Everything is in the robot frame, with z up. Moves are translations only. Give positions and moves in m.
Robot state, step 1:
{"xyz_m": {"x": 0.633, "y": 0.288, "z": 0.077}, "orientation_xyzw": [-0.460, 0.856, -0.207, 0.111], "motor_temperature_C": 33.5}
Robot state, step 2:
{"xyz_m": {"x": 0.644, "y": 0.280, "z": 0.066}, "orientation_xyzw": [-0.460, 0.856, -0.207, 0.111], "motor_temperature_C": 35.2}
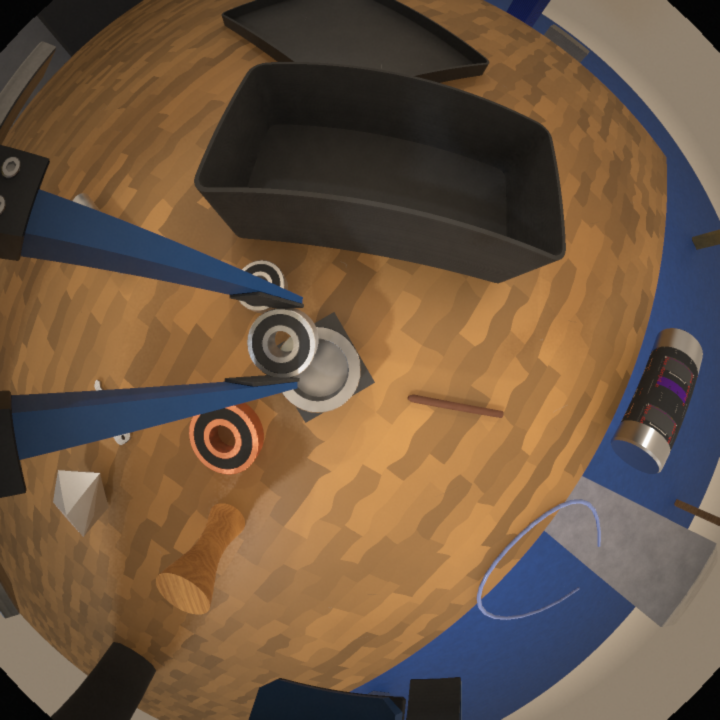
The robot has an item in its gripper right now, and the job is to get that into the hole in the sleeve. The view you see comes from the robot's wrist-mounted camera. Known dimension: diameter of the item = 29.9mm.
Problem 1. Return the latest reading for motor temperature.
35.2 C

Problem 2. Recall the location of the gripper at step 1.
{"x": 0.633, "y": 0.288, "z": 0.077}

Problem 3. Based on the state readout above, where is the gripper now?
{"x": 0.644, "y": 0.280, "z": 0.066}
